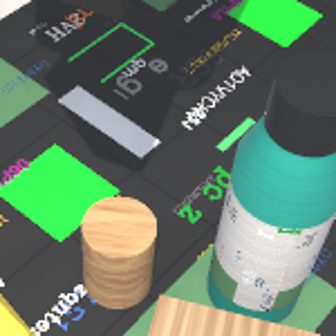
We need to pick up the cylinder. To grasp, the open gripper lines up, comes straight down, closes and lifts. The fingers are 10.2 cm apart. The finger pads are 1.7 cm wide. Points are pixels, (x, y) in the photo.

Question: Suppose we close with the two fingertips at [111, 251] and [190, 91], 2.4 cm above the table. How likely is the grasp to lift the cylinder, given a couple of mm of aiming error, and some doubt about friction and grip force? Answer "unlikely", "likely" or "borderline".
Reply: unlikely
